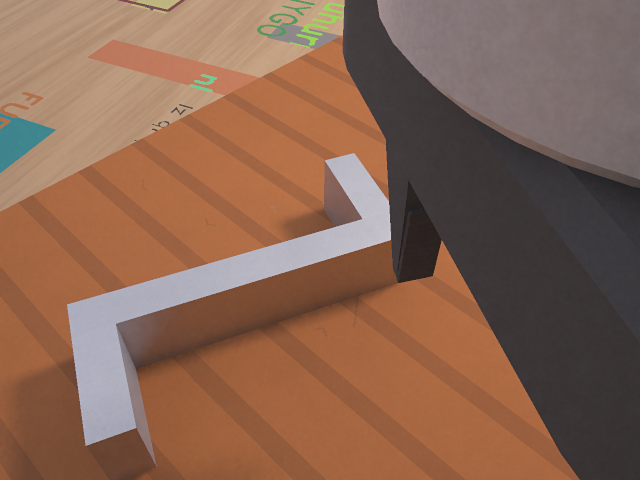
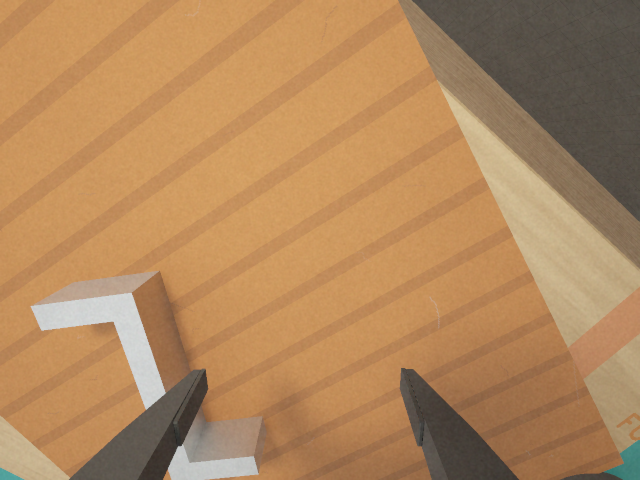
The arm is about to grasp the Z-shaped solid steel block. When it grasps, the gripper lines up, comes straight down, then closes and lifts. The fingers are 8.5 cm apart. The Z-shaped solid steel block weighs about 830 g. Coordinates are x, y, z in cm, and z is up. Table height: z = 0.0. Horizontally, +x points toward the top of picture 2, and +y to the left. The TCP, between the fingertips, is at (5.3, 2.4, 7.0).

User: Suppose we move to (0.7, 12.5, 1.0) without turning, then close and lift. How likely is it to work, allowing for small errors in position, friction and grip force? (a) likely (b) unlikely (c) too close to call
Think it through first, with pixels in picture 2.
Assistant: Open fingertips: (93, 373) and (221, 372)
Their height above the table: 1.0 cm
Way in: clear.
The fingers overlap it by 2.1 cm from their tips.
Width at the pads: 1.6 cm
Once gripped, the pads press on it about 5° from head-on.
Weight: about 830 g
Center of mass: (166, 378), 0.1 cm horizontally from the middle of where it's gripped
The pads can hold that.
Answer: a
